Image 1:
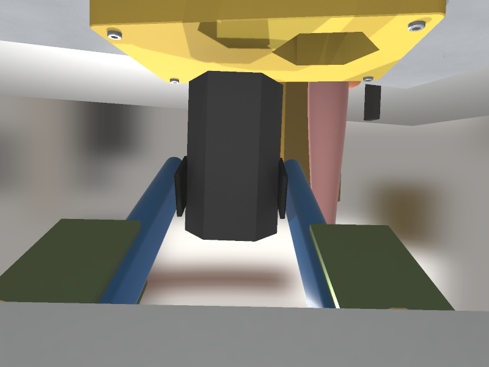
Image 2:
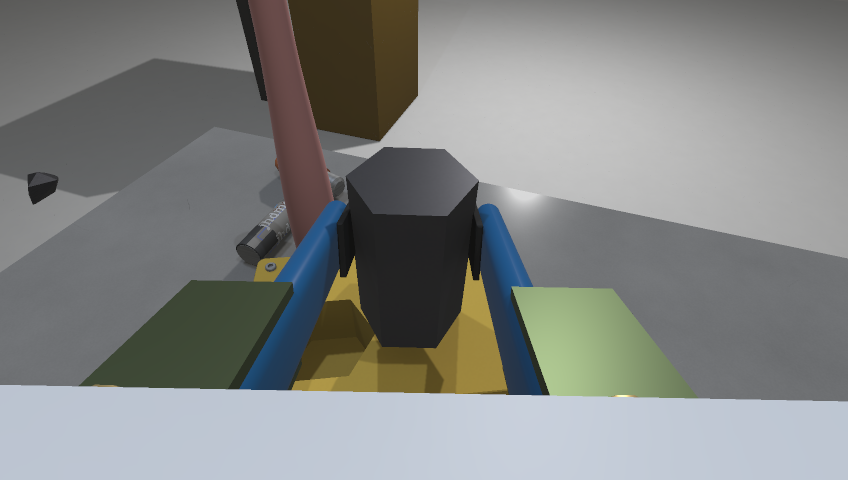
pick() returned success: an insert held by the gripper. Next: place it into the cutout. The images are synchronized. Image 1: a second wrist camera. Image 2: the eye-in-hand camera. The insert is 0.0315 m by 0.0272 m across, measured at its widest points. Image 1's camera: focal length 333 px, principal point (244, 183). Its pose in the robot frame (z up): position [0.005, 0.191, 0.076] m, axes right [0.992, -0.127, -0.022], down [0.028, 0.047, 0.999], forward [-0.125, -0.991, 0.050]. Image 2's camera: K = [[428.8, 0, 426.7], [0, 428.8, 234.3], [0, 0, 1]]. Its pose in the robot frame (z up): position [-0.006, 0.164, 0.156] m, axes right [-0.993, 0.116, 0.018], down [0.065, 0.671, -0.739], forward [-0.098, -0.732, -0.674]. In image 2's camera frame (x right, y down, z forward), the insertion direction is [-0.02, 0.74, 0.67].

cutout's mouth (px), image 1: (324, 51)
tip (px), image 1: (236, 83)
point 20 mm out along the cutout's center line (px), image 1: (322, 114)
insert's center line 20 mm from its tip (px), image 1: (234, 143)
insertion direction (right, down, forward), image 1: [0.02, -1.00, -0.05]
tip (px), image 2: (410, 309)
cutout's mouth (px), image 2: (323, 337)
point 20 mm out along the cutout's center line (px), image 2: (313, 297)
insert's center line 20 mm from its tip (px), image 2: (411, 265)
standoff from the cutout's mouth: 9.8 mm
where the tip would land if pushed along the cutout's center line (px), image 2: (411, 328)
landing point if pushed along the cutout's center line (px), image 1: (236, 53)
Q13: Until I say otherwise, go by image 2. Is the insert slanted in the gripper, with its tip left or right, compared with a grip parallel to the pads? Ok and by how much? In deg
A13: 1° left
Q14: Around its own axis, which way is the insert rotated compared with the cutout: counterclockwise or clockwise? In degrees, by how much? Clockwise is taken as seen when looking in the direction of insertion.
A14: 7° clockwise
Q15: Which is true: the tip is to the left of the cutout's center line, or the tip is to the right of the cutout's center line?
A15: right
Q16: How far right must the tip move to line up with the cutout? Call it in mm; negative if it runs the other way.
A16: -28.4
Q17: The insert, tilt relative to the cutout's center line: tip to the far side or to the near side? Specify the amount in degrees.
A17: 0°
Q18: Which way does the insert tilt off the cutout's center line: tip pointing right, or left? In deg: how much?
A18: 1° left
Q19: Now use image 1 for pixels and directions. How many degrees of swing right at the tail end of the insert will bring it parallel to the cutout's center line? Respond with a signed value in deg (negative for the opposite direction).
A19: +1
